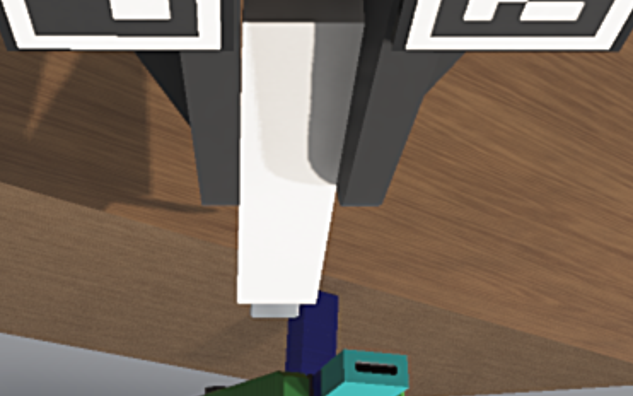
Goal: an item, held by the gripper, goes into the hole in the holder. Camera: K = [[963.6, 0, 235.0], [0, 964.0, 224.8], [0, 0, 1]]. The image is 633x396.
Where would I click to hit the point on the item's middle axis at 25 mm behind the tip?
(280, 249)

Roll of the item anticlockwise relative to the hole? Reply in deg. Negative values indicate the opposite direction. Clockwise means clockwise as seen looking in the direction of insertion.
0.5

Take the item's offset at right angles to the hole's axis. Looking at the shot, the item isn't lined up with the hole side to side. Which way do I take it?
Right

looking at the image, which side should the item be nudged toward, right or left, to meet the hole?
right

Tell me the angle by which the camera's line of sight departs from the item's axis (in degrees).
20.4°

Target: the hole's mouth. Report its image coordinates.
(376, 368)

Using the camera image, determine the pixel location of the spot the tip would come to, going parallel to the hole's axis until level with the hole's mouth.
(243, 349)

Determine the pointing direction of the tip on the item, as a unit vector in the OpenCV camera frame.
[0.00, 0.43, 0.90]

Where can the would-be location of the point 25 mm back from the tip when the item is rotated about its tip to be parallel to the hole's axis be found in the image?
(326, 252)

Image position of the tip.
(273, 313)

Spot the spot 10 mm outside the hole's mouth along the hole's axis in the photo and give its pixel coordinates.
(398, 351)

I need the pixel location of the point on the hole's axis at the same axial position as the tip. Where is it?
(419, 336)

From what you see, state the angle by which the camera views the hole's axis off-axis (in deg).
28.3°

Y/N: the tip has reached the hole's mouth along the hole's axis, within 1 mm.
no

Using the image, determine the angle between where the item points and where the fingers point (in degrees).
0.0°

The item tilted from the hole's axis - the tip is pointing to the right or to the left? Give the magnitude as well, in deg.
right, 14.7°

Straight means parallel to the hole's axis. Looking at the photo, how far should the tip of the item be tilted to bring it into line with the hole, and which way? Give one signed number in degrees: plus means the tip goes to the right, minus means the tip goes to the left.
-14.7°

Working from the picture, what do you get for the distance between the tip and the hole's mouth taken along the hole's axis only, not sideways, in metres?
0.0185 m

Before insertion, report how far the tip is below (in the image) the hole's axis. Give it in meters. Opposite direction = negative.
-0.0016

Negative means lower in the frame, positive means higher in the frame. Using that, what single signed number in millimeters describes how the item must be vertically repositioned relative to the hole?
-1.6 mm

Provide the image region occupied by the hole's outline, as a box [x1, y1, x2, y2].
[355, 362, 396, 374]

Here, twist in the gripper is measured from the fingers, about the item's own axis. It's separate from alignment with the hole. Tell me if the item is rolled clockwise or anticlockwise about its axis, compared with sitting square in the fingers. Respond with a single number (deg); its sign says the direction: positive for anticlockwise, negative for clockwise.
0.0
